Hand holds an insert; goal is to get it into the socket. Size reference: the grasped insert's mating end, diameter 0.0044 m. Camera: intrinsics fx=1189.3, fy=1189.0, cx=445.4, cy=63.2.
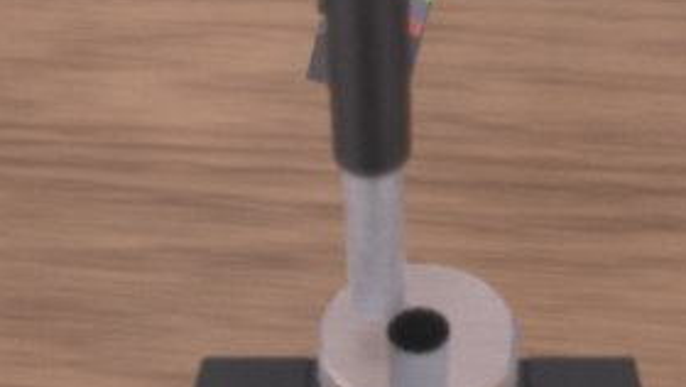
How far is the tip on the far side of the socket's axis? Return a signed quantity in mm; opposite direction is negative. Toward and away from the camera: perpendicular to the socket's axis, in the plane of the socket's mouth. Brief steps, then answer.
Tip at x=377, y=301, socket at x=418, y=330
Gap along the axis ≈ 2.5 mm
Pushed straight in, it lands at x=378, y=323
Its miss has a component of 8.1 px further from the camera
Scale that way ≈ 9.15 px/mm
Offset = 8.1 / 9.15 = 0.9 mm
=> 0.9
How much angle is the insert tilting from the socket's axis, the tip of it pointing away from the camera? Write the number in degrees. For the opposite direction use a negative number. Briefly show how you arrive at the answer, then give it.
Tip at x=377, y=301
20 mm back along its center line: x=370, y=99
If it were straight, that would be at x=371, y=95
The difference has a component of 4.0 px nearer to the camera
At about 8.22 px/mm, that's 4.0 / 8.22 = 0.5 mm
Its tail end leans asin(0.5 / 20) = 1° that way, so its tip points further from the camera
=> 1
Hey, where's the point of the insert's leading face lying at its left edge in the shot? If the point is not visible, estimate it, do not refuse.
x=350, y=301
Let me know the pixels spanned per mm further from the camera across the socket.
9.2
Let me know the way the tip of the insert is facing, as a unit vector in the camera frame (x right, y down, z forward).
[-0.01, 0.82, 0.57]
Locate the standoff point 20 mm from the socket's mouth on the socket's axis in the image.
x=417, y=130
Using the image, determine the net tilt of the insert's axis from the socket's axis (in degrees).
1°
